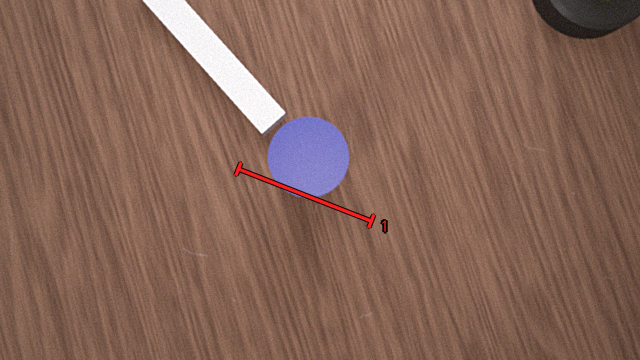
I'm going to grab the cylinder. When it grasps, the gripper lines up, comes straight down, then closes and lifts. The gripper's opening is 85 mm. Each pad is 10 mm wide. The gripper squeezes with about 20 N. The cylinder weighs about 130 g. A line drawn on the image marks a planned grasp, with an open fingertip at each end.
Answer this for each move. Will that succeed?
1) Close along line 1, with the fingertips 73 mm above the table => No.
